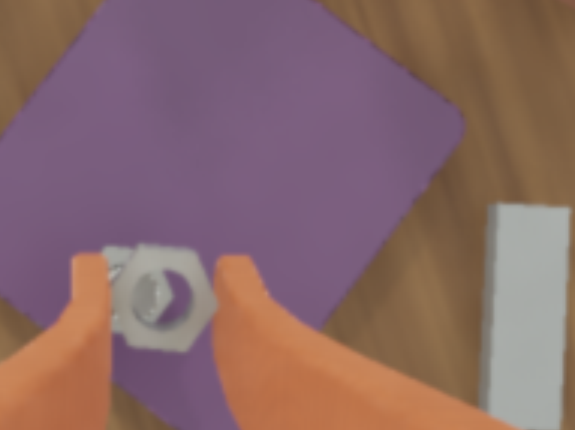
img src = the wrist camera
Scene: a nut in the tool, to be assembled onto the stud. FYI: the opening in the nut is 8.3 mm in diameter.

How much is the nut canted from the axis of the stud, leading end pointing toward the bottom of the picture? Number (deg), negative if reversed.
-6
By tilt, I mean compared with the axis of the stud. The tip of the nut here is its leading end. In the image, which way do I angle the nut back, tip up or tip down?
Tip down
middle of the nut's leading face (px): (160, 293)
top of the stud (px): (131, 294)
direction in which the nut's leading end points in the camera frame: [0.01, -0.05, 1.00]
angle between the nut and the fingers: 11 degrees
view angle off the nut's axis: 8 degrees
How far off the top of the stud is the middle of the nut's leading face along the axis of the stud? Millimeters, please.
Unclear from nearly end-on: probably 0 to 10 mm. A look from the side would help.
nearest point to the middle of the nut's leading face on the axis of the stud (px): (132, 295)
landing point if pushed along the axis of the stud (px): (158, 292)
